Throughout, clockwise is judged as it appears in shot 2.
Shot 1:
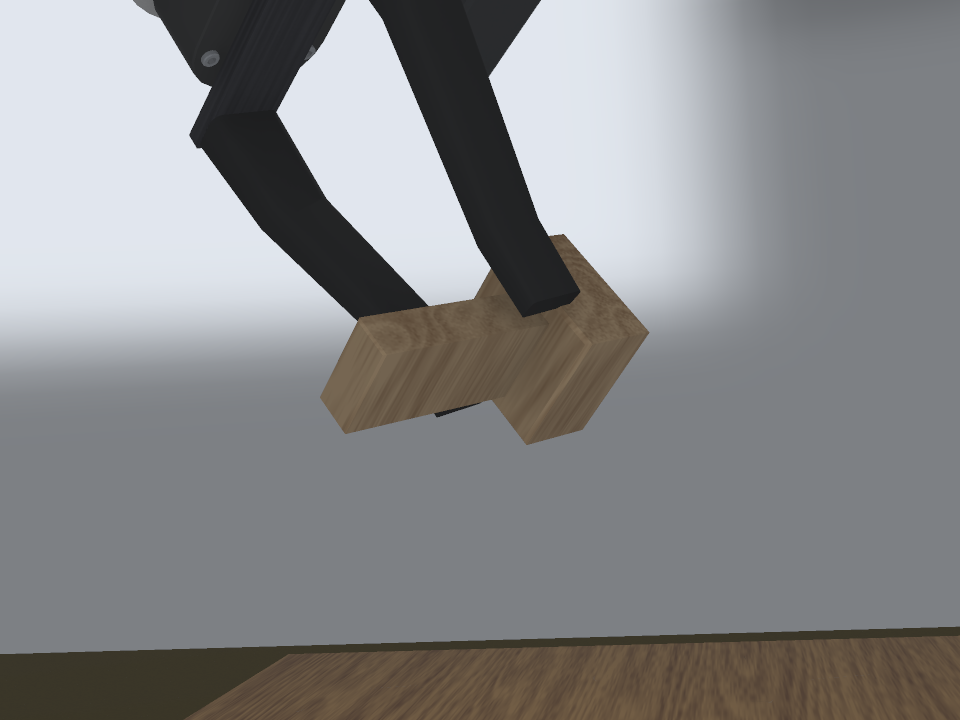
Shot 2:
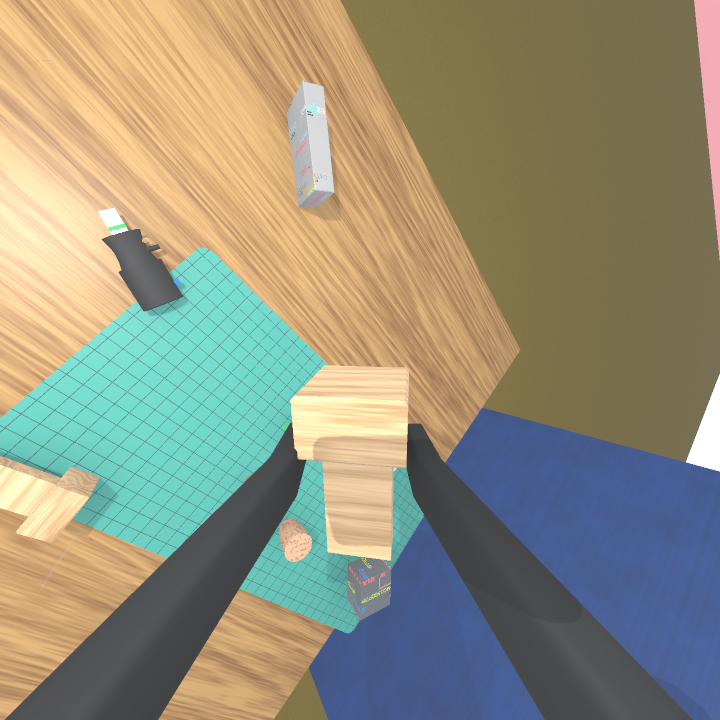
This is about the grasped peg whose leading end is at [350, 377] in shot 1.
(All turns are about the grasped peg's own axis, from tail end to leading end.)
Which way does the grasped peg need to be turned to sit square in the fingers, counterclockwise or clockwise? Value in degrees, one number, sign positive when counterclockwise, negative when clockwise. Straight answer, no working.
10

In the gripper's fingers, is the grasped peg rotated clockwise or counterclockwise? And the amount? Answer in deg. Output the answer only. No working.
Clockwise, 10°
